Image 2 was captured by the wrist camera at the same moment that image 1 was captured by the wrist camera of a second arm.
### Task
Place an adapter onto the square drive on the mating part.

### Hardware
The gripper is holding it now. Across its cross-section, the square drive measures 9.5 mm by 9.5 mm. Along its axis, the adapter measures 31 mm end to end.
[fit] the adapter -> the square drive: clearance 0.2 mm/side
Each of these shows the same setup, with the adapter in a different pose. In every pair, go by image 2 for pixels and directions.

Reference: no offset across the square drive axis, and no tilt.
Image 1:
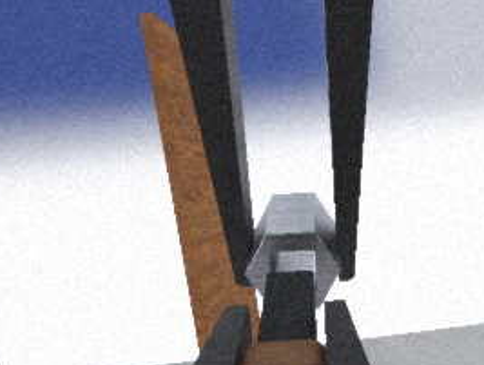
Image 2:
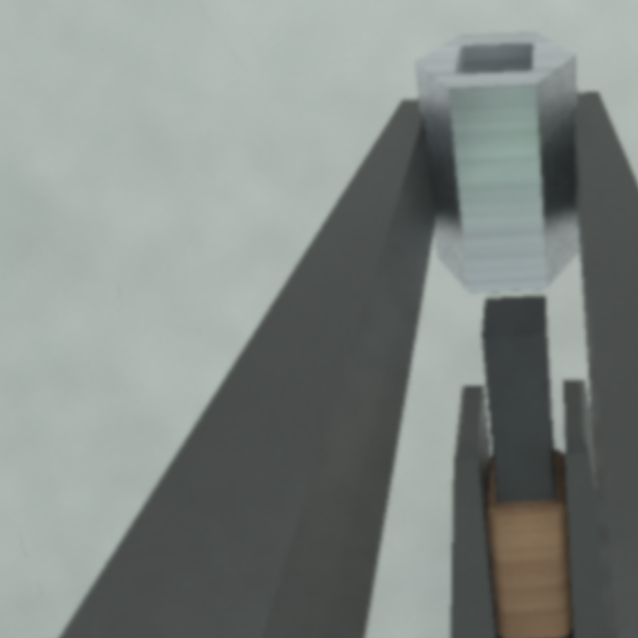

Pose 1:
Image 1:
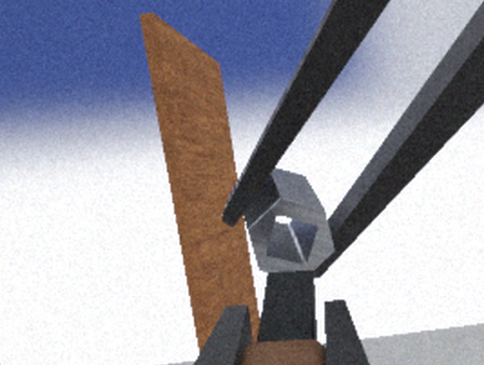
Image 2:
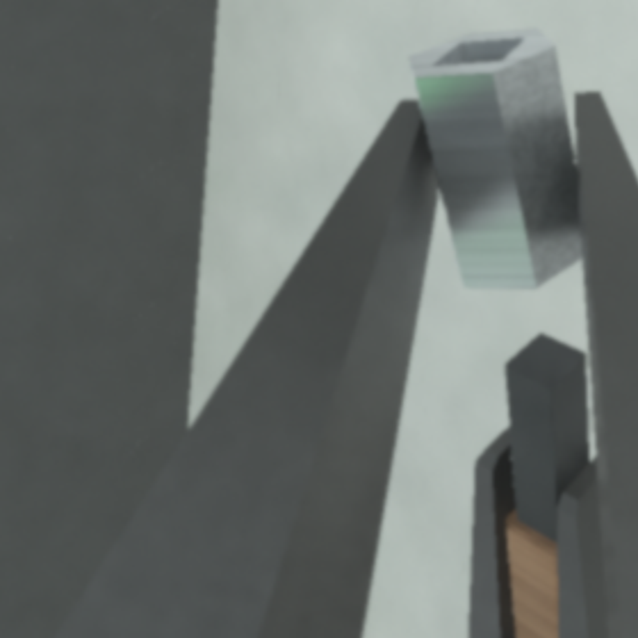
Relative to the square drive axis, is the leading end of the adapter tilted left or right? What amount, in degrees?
right, 6.9°
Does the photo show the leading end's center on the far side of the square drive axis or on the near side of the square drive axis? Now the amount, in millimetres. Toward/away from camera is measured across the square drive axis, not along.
near side, 2.6 mm
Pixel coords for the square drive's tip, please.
[545, 359]
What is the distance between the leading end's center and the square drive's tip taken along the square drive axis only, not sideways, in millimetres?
21.4 mm

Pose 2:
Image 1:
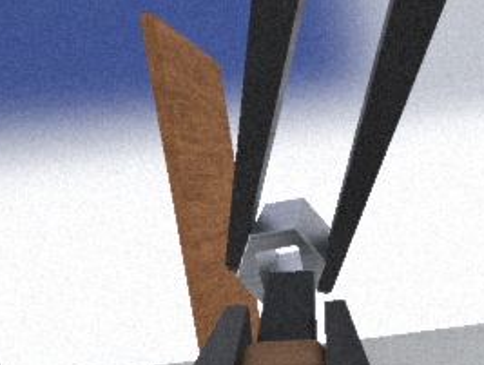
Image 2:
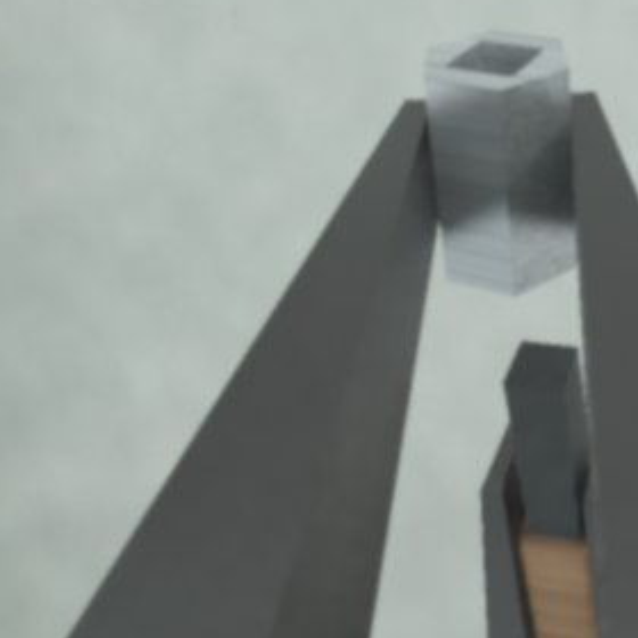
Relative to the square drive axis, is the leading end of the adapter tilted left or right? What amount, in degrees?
left, 3.9°
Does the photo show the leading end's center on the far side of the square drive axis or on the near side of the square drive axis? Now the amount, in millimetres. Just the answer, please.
far side, 3.3 mm
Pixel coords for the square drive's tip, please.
[541, 365]
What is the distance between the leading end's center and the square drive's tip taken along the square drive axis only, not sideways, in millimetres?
18.7 mm

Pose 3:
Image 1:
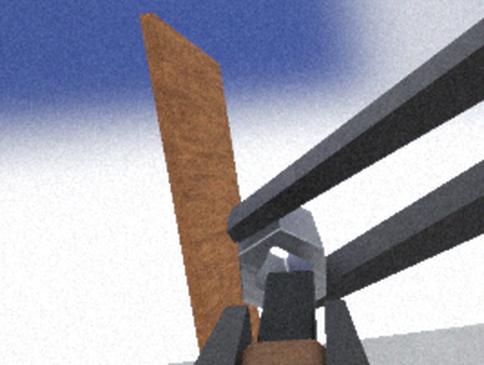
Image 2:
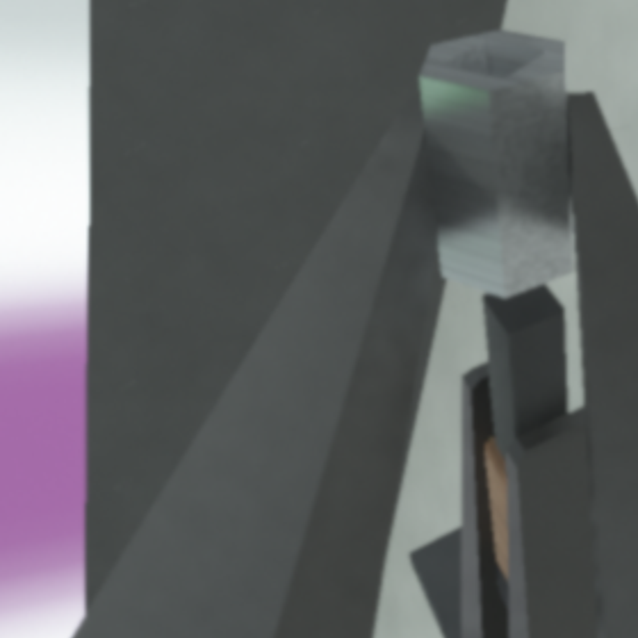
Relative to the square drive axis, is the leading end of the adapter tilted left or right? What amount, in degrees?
right, 0.1°
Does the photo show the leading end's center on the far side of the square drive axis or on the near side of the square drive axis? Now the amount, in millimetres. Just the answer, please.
far side, 1.5 mm
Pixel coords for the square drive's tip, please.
[523, 302]
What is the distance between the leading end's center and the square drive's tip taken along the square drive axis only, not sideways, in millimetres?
8.0 mm
